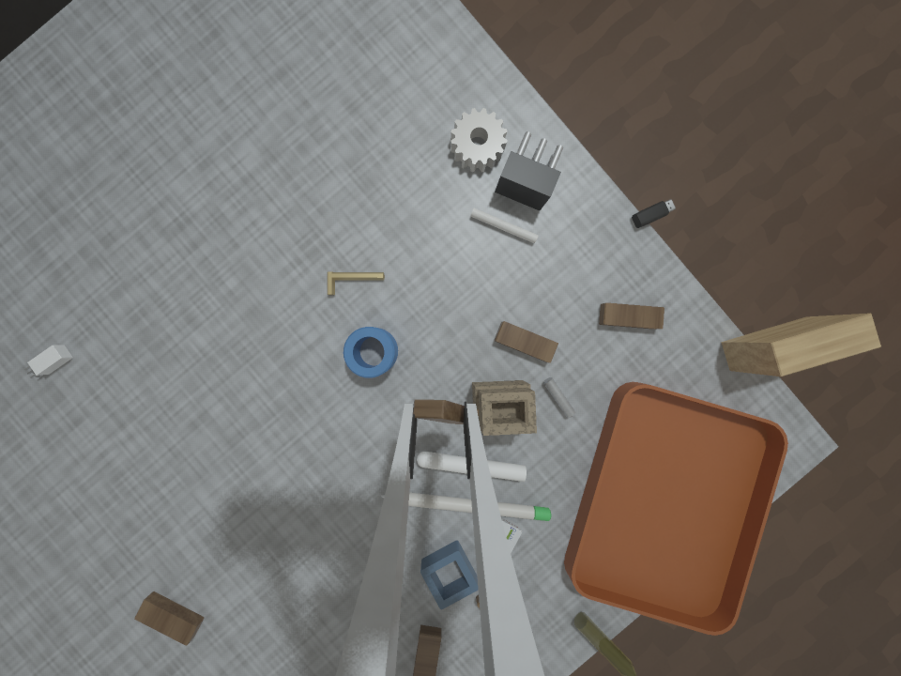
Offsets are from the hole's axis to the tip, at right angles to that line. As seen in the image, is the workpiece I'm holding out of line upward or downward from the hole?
upward
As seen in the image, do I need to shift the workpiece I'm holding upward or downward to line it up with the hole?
downward
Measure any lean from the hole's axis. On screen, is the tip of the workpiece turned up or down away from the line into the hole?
down
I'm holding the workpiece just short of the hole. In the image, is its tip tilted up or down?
Down
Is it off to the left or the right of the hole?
left
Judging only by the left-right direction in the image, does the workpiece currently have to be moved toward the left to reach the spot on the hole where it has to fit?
No
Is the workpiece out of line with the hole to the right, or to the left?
left
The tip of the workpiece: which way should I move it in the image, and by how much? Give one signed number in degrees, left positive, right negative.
27°
